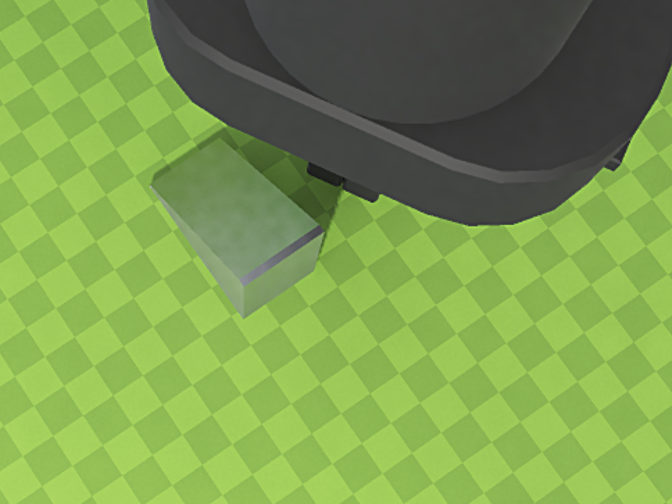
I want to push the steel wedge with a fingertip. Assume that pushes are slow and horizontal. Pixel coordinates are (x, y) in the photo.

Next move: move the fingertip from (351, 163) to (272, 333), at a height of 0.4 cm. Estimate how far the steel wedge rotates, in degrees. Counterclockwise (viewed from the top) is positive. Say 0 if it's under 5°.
-57
